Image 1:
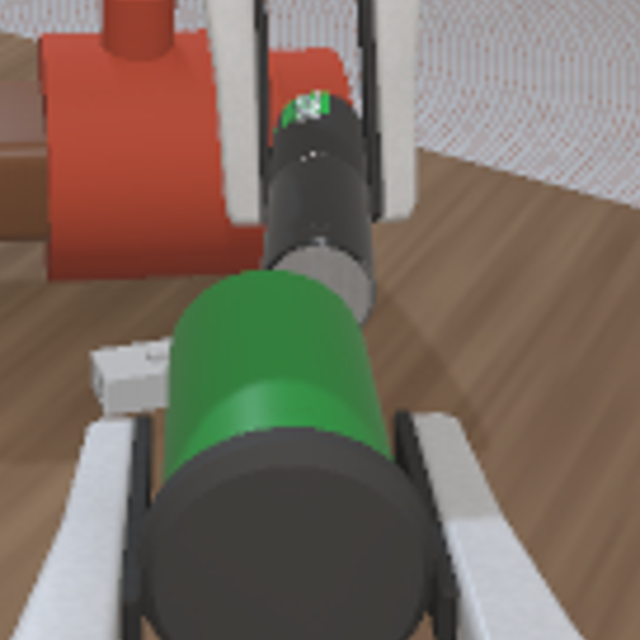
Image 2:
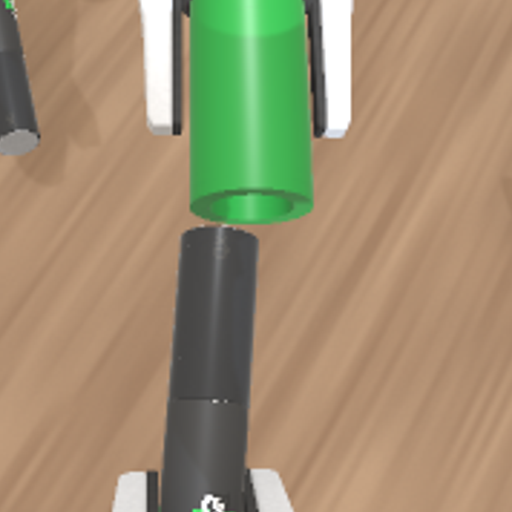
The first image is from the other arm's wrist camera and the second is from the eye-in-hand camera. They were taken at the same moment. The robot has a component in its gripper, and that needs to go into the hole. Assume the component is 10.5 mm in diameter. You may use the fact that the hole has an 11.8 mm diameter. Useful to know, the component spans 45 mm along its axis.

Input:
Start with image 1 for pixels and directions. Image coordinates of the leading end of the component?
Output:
(317, 296)

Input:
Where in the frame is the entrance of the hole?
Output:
(267, 361)

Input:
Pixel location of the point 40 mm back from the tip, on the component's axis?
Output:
(318, 146)

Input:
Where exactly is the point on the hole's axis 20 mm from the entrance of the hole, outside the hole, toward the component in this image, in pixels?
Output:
(259, 277)

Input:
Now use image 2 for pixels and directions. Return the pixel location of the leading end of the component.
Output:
(219, 237)

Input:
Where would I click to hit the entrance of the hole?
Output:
(251, 207)

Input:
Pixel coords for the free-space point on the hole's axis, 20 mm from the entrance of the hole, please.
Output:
(253, 351)

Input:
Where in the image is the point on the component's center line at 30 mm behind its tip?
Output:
(204, 464)

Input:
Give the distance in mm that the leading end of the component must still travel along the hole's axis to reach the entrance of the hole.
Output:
5.3 mm

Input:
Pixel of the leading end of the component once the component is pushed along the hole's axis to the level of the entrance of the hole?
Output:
(219, 198)

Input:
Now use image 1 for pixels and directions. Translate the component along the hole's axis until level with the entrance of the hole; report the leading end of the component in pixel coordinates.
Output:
(322, 319)

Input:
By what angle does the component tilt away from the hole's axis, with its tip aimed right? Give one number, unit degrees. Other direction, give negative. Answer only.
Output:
-5

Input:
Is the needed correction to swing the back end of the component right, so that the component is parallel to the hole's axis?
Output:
no

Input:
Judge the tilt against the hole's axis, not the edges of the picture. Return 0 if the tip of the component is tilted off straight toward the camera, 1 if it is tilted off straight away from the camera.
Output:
1

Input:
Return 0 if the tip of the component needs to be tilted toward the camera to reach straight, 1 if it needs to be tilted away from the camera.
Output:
0

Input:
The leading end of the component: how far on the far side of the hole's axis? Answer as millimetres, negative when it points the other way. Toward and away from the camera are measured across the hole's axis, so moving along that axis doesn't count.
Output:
-3.3
